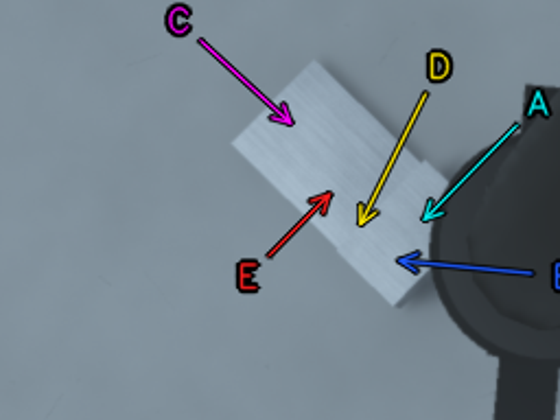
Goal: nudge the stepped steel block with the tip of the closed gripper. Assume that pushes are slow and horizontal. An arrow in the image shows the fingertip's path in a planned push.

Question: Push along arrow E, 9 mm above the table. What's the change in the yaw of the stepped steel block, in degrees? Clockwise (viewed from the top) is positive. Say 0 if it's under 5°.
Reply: 23
